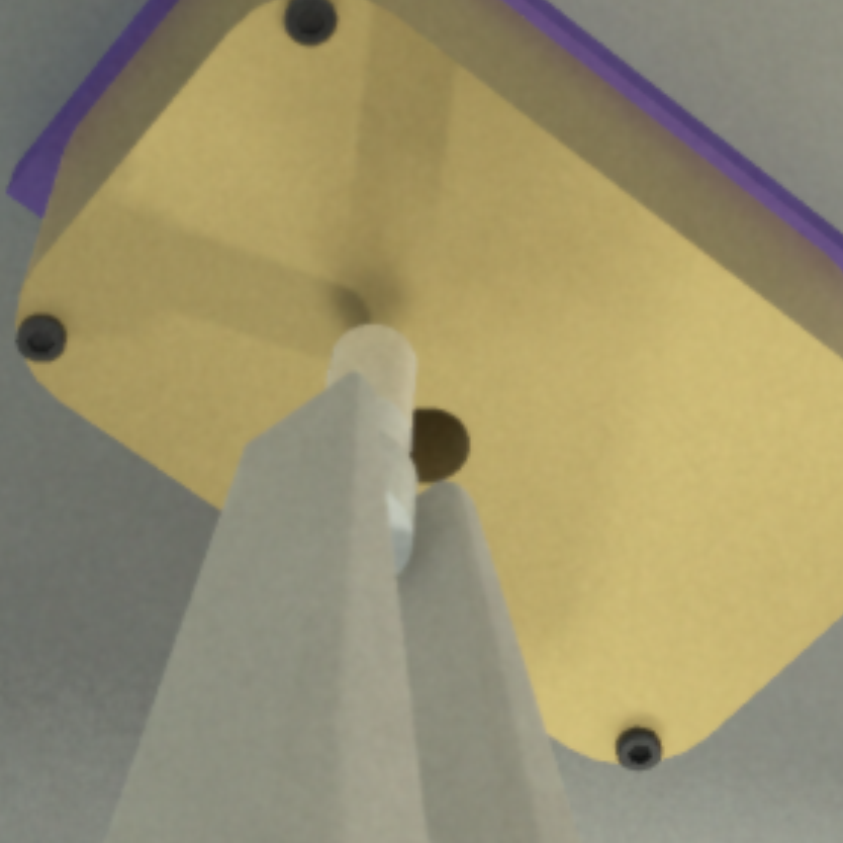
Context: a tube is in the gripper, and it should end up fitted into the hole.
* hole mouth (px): (426, 445)
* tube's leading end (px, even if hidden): (373, 361)
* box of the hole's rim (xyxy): [382, 407, 470, 483]
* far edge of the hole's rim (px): (429, 483)
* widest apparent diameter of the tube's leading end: 78 px
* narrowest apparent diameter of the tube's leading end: 72 px
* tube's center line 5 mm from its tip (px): (371, 379)
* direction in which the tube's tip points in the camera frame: [0.12, -0.27, 0.95]

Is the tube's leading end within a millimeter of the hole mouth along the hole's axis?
no
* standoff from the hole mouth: 6.7 mm
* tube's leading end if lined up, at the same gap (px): (429, 477)
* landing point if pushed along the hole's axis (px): (372, 331)
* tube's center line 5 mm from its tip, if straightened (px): (375, 384)

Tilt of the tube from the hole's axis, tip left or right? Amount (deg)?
4° right

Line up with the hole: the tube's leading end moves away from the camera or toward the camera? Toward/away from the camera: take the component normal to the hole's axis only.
away

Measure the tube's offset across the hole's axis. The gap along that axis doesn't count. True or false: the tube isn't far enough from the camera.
True
